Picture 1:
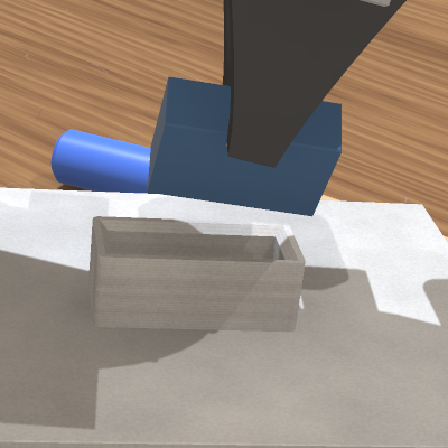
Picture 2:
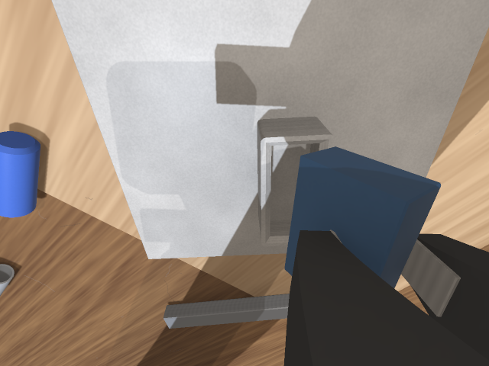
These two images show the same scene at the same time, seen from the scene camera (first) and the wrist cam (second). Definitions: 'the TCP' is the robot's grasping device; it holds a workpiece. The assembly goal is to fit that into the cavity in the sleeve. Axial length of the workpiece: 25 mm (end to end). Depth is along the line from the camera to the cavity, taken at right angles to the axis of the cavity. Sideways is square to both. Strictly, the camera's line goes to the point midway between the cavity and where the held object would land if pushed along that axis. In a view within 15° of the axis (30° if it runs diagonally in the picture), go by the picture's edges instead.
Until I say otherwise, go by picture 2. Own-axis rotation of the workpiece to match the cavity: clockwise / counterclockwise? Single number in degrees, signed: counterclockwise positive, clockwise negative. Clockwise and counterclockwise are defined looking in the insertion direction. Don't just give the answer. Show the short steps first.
Across its leading end, its midline runs from [298, 259] to [317, 151]
Matched to the cavity, that would run from [302, 256] to [312, 153]
So it's rolled about 6° clockwise
=> 6

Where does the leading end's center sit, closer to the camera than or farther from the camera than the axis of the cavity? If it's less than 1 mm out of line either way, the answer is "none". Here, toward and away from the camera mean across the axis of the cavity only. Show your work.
Picture 2: leading end at [307, 211], cavity at [292, 198]
Picture 1: leading end at [231, 181], cavity at [197, 239]
Let g be the gap along the axis, d the offset away from picture 2's camera, and s the offset to the right in picture 2
s ≈ 2.9 mm
In picture 2 it looks 4.8 mm out along the axis: 0.62 g + 0.79 d - 0.02 s = 4.8
In picture 1 it looks 13.7 mm out along the axis: 0.91 g - 0.19 d - 0.35 s = 13.7
Solving: g = 15.0 mm, d = -5.6 mm
=> Closer

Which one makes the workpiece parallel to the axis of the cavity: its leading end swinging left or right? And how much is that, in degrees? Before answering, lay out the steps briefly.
Leading end at [307, 211]
20 mm back along its center line: [372, 254]
If it were straight, that would be at [328, 269]
The difference has a component of 48.5 px right
At about 4.64 px/mm, that's 48.5 / 4.64 = 10.5 mm
Its rear end leans asin(10.5 / 20) = 32° that way, so its leading end points left
=> 32° right
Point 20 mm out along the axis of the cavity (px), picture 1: [205, 158]
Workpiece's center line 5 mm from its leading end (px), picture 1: [235, 168]
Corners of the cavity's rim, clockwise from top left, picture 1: [108, 222], [276, 228], [288, 256], [113, 250]
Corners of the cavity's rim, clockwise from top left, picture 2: [272, 148], [321, 145], [308, 238], [270, 240]
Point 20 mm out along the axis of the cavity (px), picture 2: [306, 240]
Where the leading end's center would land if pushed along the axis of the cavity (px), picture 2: [296, 184]
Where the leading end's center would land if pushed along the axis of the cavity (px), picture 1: [224, 241]

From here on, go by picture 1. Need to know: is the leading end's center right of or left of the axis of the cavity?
Right

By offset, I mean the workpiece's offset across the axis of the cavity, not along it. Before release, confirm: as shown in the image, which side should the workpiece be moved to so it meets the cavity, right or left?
Left
